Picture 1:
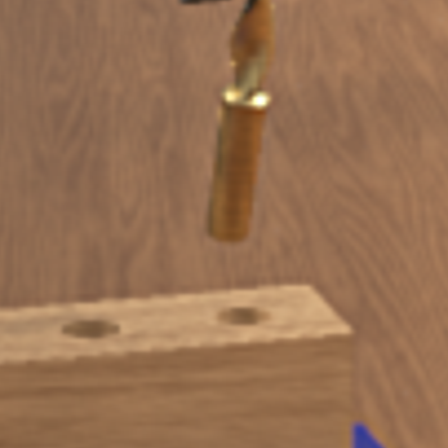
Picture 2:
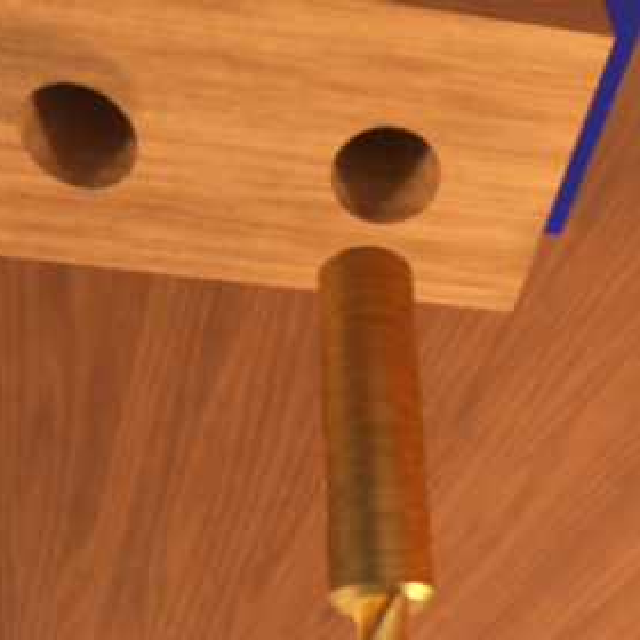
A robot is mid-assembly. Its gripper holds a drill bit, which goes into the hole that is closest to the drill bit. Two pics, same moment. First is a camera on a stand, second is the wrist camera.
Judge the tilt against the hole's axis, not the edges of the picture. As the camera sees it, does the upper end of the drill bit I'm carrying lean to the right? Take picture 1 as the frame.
Yes
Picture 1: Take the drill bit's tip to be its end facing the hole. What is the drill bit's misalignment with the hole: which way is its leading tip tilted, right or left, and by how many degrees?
Left, 7 degrees
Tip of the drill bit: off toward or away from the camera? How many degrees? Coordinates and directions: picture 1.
Away, 13°
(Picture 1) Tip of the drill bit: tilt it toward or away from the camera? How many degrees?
Toward, 13°
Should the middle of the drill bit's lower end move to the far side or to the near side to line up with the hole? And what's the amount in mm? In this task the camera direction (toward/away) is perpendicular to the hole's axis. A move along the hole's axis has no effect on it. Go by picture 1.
Near side, 1.0 mm
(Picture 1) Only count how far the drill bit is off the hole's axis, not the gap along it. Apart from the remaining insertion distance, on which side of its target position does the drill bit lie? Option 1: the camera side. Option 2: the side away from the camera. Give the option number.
2
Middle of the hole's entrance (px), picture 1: x=243, y=316
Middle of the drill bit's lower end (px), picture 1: x=226, y=235
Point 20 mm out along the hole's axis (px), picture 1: x=242, y=217
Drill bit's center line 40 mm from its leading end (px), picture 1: x=251, y=47
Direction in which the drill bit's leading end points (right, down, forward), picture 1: [-0.13, 0.83, 0.54]
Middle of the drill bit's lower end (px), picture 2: x=364, y=269
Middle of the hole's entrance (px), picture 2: x=385, y=177
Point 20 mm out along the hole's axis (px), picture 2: x=392, y=316
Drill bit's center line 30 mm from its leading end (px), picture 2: x=381, y=593
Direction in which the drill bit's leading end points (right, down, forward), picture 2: [-0.05, -0.95, 0.32]
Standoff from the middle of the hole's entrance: 16.2 mm
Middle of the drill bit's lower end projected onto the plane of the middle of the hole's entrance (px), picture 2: x=362, y=159
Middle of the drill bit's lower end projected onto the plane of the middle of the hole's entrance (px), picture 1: x=227, y=314
